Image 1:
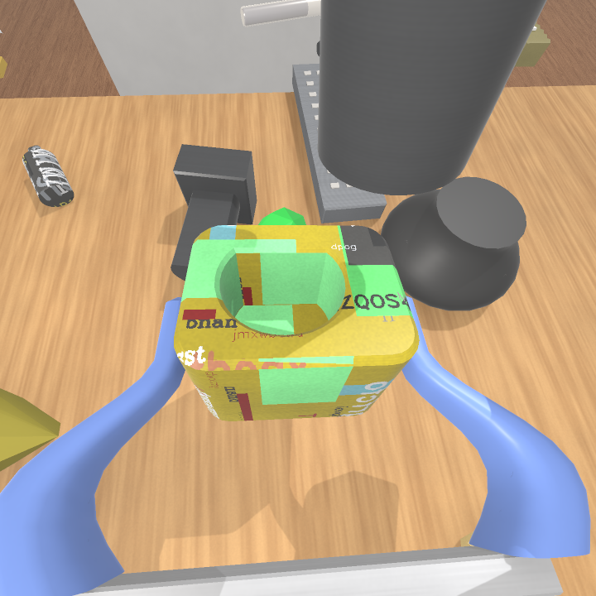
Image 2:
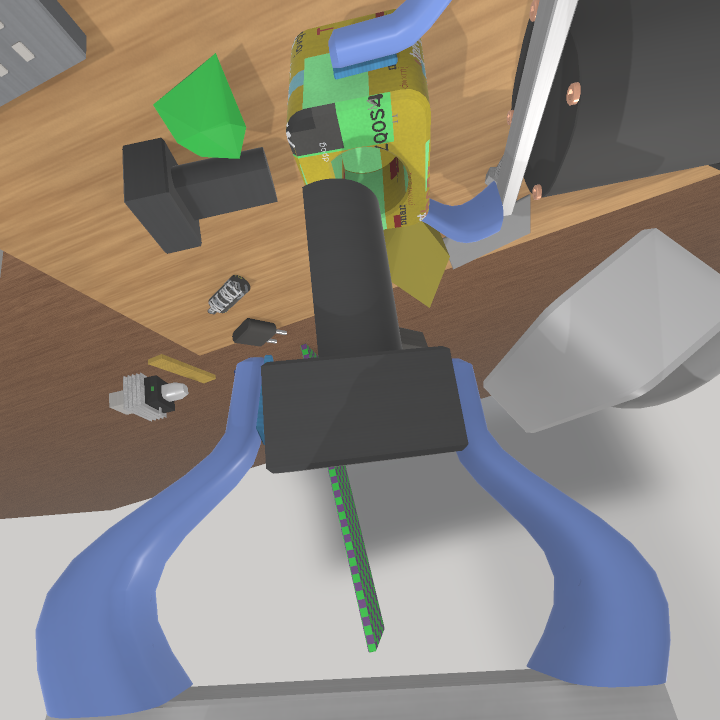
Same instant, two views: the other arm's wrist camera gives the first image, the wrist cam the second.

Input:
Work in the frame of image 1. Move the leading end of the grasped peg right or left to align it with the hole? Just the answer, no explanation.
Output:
left

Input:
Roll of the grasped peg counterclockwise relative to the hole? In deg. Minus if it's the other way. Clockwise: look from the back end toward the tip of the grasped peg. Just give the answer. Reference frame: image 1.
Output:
-13.8

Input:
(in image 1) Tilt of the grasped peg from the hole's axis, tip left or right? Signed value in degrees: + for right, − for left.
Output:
4.5

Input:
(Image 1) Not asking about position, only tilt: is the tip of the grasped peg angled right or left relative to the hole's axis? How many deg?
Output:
4.5° right

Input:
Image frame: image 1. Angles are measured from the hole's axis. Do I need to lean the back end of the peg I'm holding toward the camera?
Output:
No.

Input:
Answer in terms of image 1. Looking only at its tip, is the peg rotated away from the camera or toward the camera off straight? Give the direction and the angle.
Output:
Away from the camera, 6.0°

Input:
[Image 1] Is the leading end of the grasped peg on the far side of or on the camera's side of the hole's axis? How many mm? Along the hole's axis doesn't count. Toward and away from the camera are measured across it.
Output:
11.5 mm to the far side

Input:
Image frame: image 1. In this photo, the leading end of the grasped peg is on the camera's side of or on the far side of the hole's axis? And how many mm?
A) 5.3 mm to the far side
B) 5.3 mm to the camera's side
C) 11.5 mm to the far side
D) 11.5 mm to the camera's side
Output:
C
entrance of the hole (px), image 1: (283, 277)
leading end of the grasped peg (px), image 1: (390, 146)
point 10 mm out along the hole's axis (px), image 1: (284, 246)
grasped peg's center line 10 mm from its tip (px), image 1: (405, 83)
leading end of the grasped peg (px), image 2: (332, 215)
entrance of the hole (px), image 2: (365, 188)
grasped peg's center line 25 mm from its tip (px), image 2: (342, 297)
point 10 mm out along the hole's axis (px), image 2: (365, 211)
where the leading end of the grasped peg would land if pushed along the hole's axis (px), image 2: (332, 142)
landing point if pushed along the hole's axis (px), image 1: (356, 256)

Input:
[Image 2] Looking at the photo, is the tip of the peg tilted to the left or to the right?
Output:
To the left.
